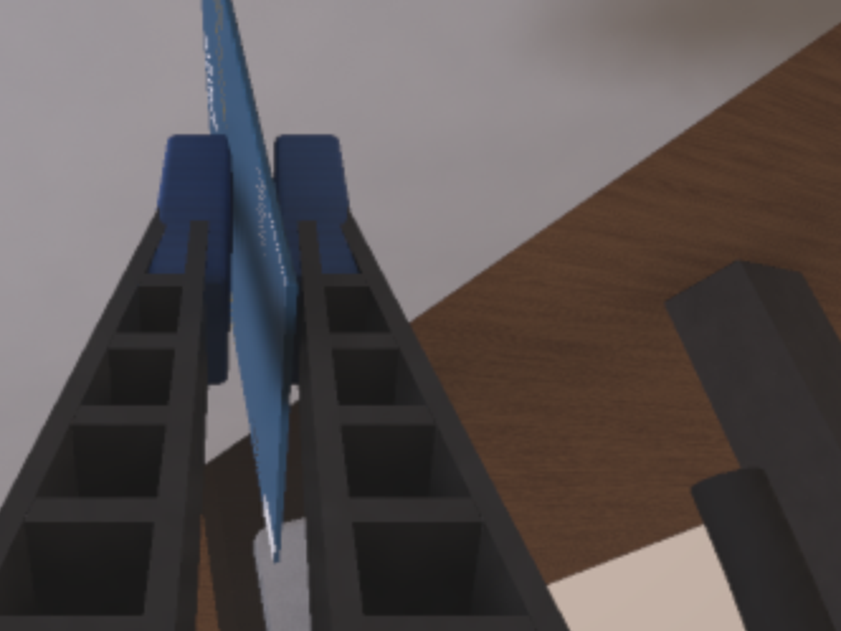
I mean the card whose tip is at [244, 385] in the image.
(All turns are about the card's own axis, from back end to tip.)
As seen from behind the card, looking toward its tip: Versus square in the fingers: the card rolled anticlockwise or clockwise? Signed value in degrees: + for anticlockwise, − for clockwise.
10.2
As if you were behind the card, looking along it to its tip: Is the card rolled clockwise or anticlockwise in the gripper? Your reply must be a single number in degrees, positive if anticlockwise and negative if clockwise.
10.2
